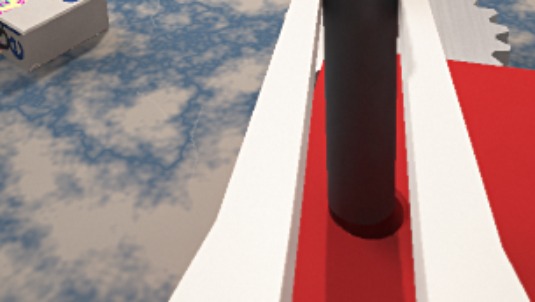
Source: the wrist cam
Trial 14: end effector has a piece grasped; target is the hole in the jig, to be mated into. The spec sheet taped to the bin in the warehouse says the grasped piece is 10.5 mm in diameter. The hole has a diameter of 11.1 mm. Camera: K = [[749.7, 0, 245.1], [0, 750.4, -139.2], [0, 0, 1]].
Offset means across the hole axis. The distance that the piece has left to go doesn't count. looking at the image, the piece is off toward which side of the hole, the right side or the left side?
the left side
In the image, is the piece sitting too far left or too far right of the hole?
Left
